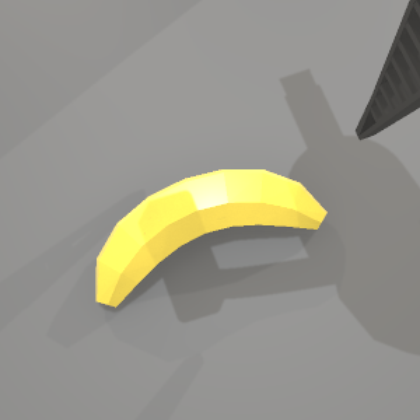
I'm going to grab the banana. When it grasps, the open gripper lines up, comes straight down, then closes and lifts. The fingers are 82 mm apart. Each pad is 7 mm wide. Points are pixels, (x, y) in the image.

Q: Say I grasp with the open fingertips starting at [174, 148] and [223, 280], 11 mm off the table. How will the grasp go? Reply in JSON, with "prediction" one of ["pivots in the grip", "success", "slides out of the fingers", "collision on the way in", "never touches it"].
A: {"prediction": "success"}
